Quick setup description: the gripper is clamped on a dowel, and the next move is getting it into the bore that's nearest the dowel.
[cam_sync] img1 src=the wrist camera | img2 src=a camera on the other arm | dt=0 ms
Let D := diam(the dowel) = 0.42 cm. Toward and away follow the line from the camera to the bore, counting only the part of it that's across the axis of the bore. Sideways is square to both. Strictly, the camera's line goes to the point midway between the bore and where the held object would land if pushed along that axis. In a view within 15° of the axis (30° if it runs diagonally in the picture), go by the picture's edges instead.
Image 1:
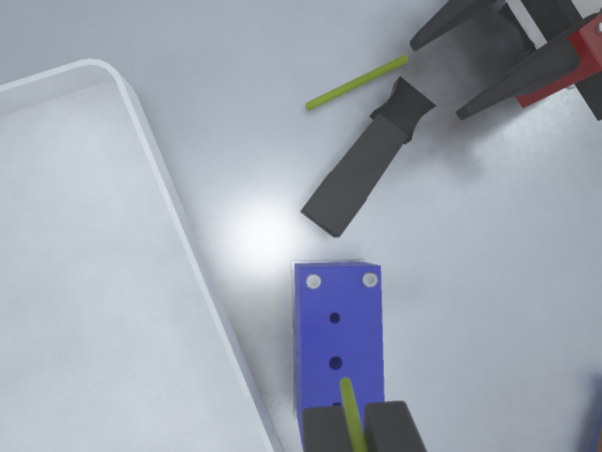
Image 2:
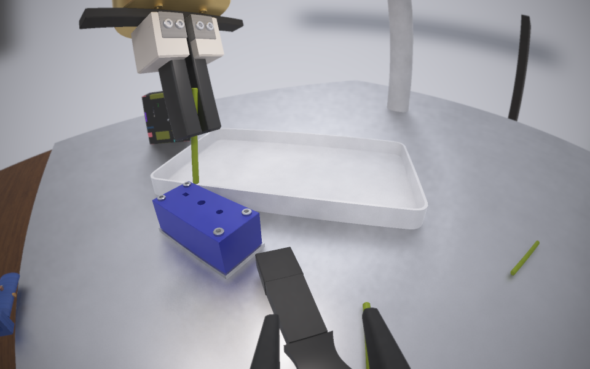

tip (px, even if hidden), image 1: [345, 382]
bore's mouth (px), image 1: [335, 363]
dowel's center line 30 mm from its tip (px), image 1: [355, 433]
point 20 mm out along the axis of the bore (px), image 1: [348, 385]
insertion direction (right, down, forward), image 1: [-0.11, 0.04, 0.99]
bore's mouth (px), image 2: [201, 202]
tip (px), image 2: [196, 183]
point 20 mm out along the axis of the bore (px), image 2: [196, 175]
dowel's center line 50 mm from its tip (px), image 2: [194, 104]
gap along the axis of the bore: 14 mm
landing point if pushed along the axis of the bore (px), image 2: [199, 202]
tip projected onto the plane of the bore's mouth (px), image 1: [336, 366]

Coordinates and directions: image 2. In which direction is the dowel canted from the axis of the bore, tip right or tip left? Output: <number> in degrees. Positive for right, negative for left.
-7

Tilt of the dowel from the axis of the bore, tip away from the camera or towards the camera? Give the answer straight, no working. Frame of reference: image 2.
towards

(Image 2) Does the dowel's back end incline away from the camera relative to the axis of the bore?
yes

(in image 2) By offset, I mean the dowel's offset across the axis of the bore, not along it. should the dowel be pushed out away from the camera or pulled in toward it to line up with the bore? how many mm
pulled in toward the camera, 1 mm

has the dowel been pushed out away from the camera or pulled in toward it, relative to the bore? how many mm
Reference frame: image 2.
pushed out away from the camera, 1 mm

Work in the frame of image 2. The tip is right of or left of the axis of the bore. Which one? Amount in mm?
left, 1 mm

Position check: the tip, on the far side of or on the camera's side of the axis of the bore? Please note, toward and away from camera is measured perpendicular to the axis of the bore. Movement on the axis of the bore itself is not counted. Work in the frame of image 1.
far side

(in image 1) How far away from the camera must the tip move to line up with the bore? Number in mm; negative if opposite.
-1
